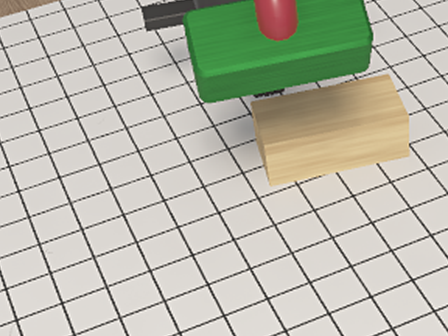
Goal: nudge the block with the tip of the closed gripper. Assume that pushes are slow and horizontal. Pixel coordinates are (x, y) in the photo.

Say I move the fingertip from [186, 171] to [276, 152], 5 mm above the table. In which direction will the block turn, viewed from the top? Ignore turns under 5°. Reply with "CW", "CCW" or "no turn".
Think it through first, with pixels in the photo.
In the photo, it goes mostly right.
The center of mass is at [330, 129]. Projected to the push's height, it's at [331, 140].
The push's line passes through the center of mass.
Pushing right, through the center of mass, slides it with almost no turn.
Answer: no turn
